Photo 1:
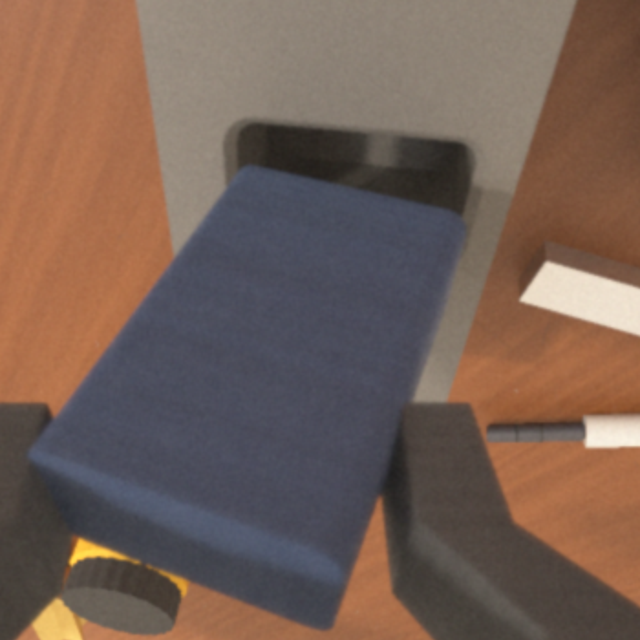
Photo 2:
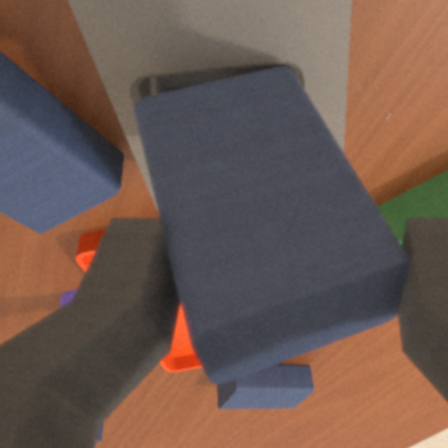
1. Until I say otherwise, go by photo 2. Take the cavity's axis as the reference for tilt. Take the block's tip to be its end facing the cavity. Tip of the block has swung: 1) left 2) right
1
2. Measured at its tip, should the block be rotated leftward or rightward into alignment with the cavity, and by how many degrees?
Rightward, 12°
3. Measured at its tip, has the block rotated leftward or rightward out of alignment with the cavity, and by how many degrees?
Leftward, 12°
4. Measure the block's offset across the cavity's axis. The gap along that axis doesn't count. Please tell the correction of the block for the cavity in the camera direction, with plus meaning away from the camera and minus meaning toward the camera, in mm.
+4 mm
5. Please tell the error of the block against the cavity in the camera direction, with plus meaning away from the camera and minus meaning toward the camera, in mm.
-4 mm
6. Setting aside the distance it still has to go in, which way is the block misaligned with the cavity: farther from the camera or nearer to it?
Nearer
